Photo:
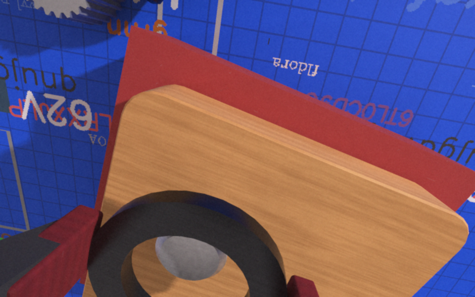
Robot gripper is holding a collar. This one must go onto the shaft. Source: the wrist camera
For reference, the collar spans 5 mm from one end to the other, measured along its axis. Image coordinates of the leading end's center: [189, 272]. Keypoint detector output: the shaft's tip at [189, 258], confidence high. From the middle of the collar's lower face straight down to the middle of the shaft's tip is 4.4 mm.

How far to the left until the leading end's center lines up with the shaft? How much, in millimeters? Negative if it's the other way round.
1.3
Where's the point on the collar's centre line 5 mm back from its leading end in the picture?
[183, 289]
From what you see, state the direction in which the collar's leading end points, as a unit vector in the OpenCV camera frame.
[0.11, -0.34, 0.93]
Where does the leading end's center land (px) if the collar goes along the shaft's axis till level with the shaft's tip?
[193, 258]
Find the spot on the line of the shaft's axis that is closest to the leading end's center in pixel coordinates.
[184, 271]
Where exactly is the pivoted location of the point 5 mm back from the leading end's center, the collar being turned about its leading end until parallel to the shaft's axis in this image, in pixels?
[184, 289]
